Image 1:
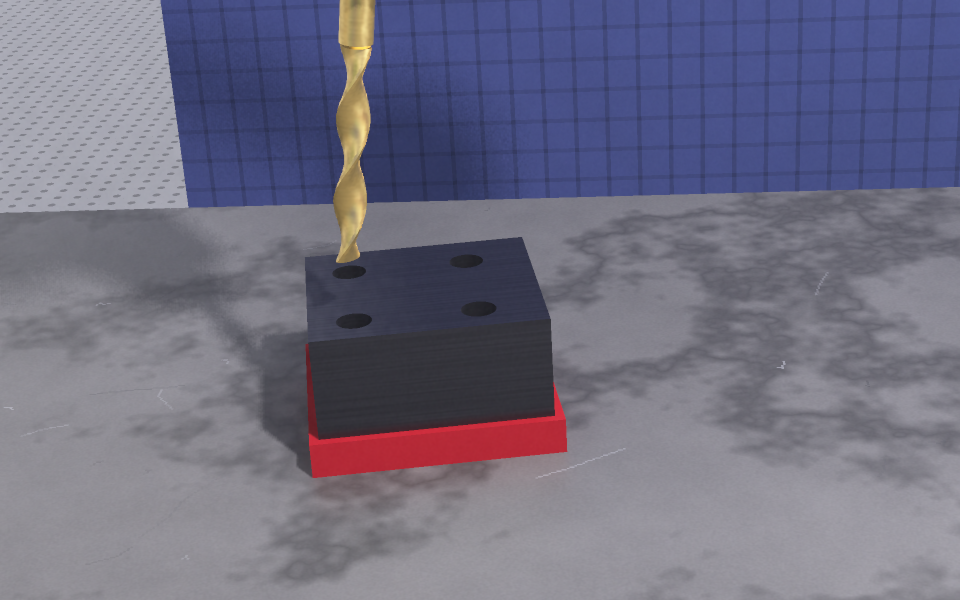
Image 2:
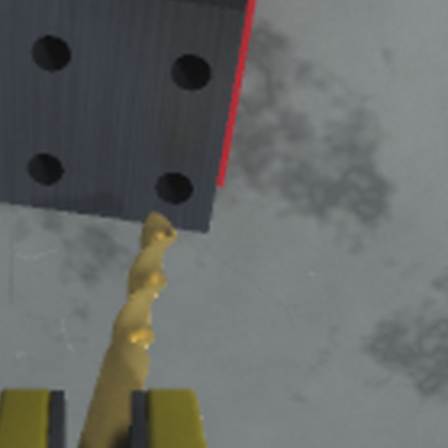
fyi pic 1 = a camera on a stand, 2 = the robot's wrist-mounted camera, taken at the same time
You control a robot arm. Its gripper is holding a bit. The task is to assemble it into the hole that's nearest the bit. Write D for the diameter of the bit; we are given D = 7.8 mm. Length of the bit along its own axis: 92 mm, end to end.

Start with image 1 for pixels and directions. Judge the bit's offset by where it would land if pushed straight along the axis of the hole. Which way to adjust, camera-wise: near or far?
Near.
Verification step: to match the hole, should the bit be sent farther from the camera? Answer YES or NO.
NO
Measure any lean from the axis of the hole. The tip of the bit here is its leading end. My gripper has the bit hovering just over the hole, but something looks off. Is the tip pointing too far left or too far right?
Too far left.
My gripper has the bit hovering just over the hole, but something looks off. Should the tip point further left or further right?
Further right.
